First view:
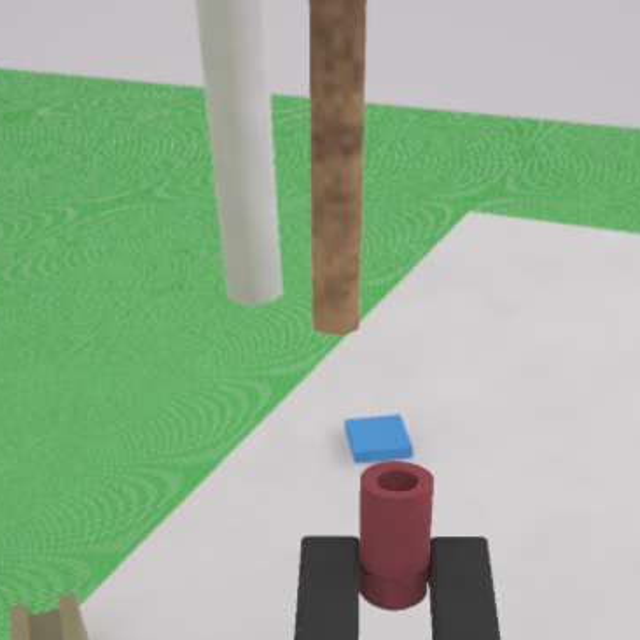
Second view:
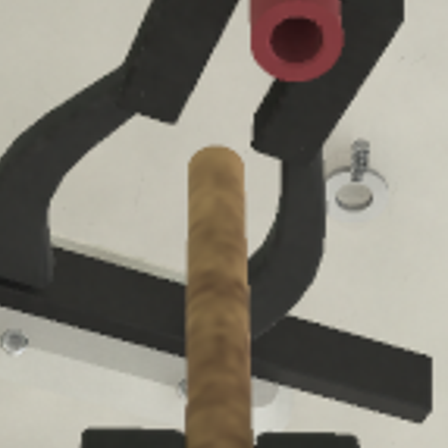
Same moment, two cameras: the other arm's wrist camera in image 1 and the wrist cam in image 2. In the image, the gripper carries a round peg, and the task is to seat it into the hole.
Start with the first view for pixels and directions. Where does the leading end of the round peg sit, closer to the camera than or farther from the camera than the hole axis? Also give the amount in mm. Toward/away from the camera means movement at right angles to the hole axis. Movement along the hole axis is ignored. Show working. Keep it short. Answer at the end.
The first view: tip at (335, 325), hole at (397, 479)
The second view: tip at (216, 168), hole at (296, 42)
Let g be the gap along the axis, d the offset away from the first view's camera, and s the offset to the right in the first view
s ≈ -9.8 mm
In the first view it looks 22.0 mm out along the axis: 0.87 g + 0.5 d + 0.02 s = 22.0
In the second view it looks 14.2 mm out along the axis: 0.52 g - 0.76 d + 0.38 s = 14.2
Solving: g = 28.0 mm, d = -4.4 mm
Final answer: closer, 4.4 mm
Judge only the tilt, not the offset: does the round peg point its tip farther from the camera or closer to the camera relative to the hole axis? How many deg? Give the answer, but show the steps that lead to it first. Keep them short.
If it were straight, the round peg would be seen about 70° from end-on
It's seen about 69° from end-on
Its rear end leans 70 - 69 = 1° closer to the camera, so its tip points farther from the camera
Final answer: farther, 1 degree
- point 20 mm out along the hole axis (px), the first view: (400, 367)
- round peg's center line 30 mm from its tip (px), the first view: (337, 97)
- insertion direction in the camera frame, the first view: [-0.01, 0.84, 0.55]
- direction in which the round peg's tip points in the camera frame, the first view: [-0.03, 0.83, 0.56]
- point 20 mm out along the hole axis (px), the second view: (301, 127)
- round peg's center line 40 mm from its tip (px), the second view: (218, 403)
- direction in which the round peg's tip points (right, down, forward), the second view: [0.00, -0.72, 0.70]
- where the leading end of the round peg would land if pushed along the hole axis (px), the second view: (216, 44)
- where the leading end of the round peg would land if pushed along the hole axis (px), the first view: (337, 491)
